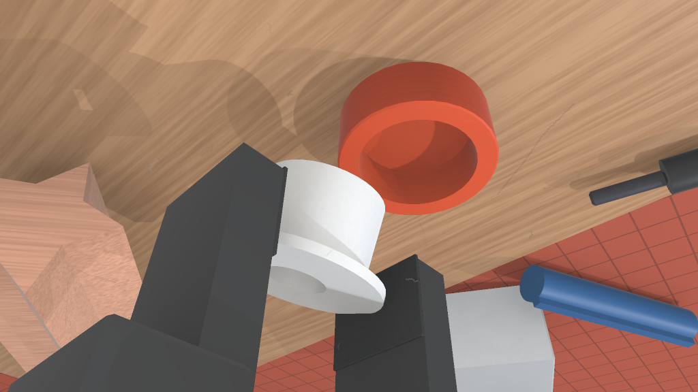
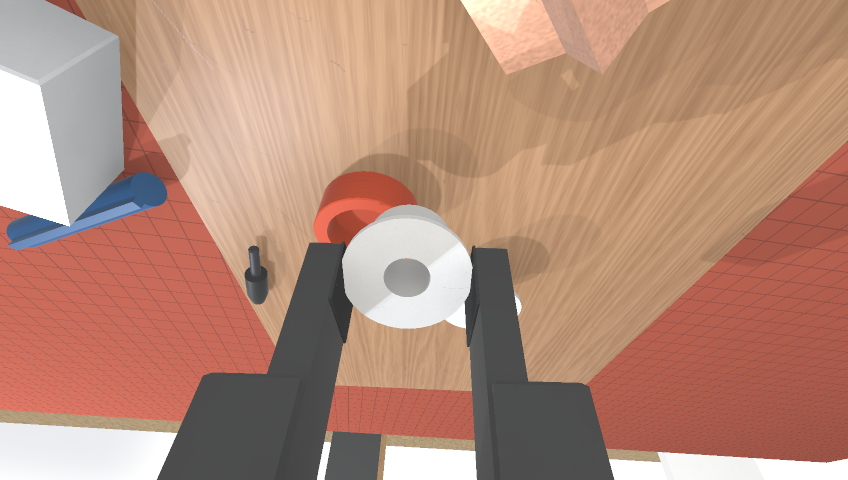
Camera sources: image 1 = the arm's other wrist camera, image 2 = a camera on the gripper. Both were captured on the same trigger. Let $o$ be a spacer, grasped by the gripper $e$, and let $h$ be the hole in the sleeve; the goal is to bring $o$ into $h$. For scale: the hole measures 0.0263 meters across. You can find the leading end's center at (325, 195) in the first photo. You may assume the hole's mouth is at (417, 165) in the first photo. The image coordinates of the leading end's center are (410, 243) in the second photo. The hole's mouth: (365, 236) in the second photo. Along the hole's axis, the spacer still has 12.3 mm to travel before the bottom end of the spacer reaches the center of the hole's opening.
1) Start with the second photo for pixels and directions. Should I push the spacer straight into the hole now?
Not yet. Swing the spacer's back end 20° away from the camera, pivoting on its leading end. Shift the spacer 14 mm left and 14 mm away from the camera. Then guide it straight in.
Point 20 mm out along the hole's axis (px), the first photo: (424, 237)
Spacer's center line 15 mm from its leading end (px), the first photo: (301, 262)
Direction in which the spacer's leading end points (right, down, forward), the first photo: [0.28, -0.85, 0.45]
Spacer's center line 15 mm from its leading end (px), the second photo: (407, 270)
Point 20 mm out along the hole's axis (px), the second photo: (356, 284)
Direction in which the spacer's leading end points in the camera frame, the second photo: [-0.01, -0.47, 0.88]
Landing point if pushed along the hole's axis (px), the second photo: (412, 214)
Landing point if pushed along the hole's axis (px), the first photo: (327, 153)
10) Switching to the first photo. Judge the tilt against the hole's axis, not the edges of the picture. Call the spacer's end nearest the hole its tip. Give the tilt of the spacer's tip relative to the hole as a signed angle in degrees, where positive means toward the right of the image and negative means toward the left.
+16°
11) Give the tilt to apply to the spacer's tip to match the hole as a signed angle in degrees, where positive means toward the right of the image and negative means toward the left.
-16°
